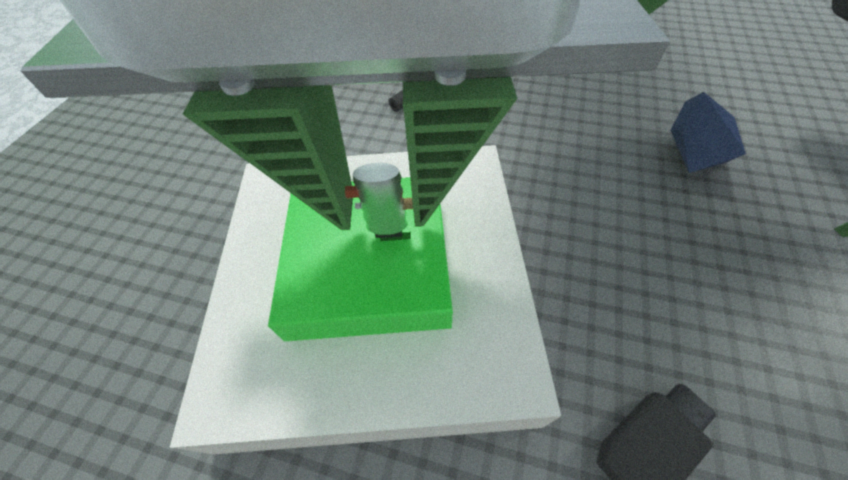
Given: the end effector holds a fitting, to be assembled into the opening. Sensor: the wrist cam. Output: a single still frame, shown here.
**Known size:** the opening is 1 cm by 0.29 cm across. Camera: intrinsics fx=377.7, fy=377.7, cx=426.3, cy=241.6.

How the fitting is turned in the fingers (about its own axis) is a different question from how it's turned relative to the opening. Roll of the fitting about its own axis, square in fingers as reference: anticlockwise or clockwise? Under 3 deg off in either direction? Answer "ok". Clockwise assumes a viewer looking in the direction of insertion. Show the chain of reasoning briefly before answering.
Across its lower end, its midline runs from (376, 236) to (402, 234)
Square in the fingers, that would run from (376, 236) to (402, 234)
So it's rolled about 0°
So: ok
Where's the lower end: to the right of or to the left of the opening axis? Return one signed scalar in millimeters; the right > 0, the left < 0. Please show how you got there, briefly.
Lower end at (389, 235), opening at (395, 236)
Gap along the axis ≈ 0.2 mm
Pushed straight in, it lands at (389, 235)
Its miss has a component of 6.0 px to the left
Scale that way ≈ 3.14 px/mm
Offset = 6.0 / 3.14 = 1.9 mm
So: -1.9
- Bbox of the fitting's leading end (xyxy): [376, 232, 402, 238]
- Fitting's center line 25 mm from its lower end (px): (377, 182)
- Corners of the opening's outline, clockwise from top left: (379, 233), (410, 231), (411, 239), (379, 241)
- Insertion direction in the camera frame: [0.03, 0.55, 0.83]
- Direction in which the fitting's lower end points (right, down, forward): [0.03, 0.55, 0.83]
